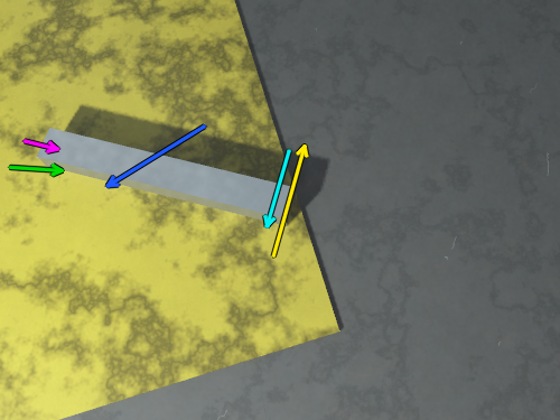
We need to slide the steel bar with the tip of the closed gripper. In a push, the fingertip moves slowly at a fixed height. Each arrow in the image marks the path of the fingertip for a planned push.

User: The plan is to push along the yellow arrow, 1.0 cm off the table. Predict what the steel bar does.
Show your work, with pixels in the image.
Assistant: The push goes from (273, 255) to (304, 146).
In the image, it goes mostly up.
The center of mass is at (167, 176).
The push's line passes right of the center of mass.
Pushing up, right of the center of mass, turns it counterclockwise.
Answer: It slides, and turns counterclockwise by about 30° (seen from above).
